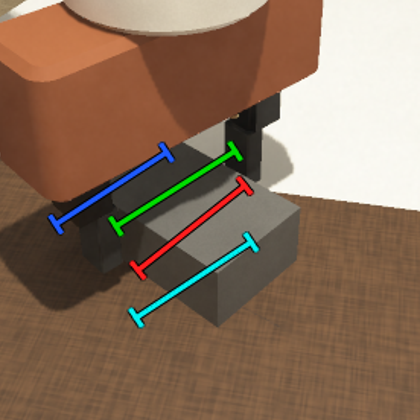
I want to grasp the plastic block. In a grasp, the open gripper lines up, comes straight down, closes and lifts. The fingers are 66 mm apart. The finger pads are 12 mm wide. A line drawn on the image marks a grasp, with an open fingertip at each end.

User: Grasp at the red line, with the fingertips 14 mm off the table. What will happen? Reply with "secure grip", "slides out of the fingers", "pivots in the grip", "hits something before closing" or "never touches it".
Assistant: secure grip
